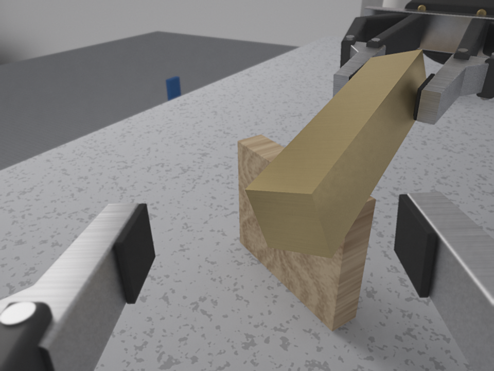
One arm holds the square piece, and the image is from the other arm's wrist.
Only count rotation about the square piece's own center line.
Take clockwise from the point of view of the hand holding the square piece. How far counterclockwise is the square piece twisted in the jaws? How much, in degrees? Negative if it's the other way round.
-16
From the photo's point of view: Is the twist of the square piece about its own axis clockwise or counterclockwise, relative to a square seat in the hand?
counterclockwise
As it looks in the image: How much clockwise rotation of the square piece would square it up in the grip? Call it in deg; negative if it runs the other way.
16
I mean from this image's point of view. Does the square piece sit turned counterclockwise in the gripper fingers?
yes
